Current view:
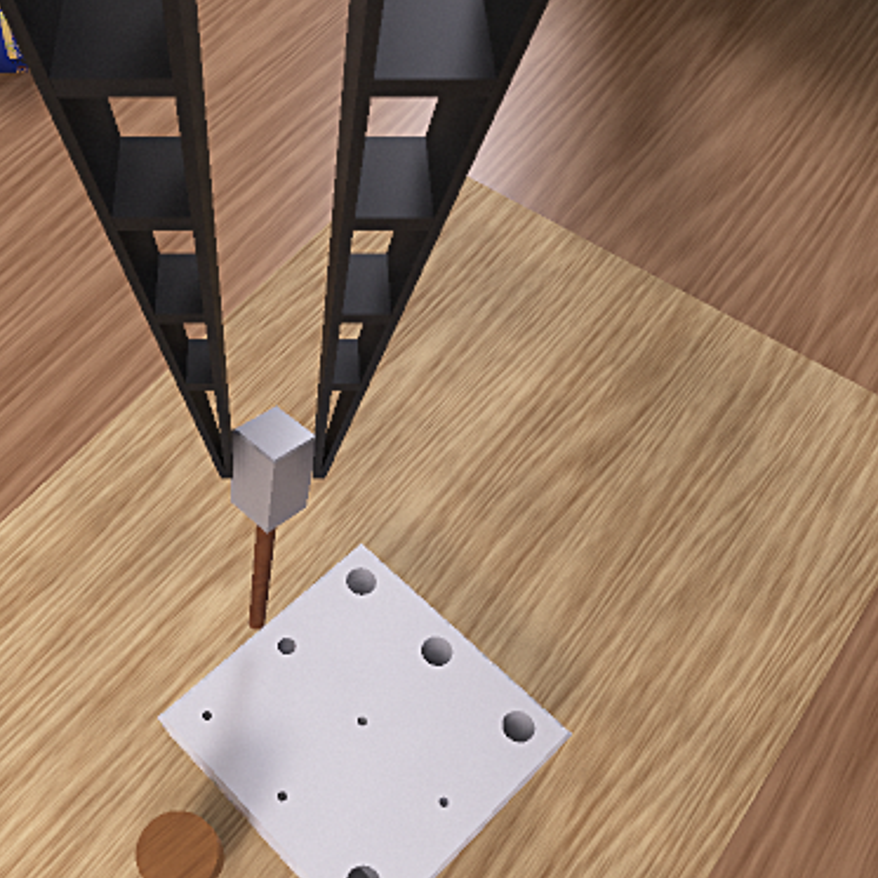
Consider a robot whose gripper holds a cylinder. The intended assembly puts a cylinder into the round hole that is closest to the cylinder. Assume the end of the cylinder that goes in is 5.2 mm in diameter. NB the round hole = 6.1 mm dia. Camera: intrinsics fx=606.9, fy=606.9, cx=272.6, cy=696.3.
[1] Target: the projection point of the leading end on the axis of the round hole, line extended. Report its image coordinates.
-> (287, 637)

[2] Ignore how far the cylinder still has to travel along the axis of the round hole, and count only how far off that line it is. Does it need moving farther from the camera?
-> No.

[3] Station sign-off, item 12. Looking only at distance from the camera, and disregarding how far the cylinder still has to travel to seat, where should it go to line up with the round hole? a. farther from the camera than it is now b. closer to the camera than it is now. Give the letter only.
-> b

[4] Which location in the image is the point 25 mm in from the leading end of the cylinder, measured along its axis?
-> (261, 572)

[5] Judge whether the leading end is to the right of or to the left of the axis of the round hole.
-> left

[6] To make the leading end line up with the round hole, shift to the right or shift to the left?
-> right

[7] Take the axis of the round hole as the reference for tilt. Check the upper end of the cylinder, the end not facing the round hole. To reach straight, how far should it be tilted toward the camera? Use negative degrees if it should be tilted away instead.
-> 11°

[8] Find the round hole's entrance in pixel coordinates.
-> (286, 646)

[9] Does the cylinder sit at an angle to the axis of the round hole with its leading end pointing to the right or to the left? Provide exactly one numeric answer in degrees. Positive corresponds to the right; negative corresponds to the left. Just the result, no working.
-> -5

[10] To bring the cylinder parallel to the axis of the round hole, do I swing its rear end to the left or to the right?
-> left

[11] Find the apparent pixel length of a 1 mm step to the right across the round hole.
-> 3.0

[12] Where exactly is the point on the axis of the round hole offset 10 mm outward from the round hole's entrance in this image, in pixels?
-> (287, 634)

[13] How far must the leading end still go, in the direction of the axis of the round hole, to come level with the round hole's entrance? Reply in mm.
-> 7.1 mm

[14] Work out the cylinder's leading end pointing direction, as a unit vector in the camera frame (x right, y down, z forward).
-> [-0.08, 0.47, 0.88]

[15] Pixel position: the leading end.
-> (256, 623)
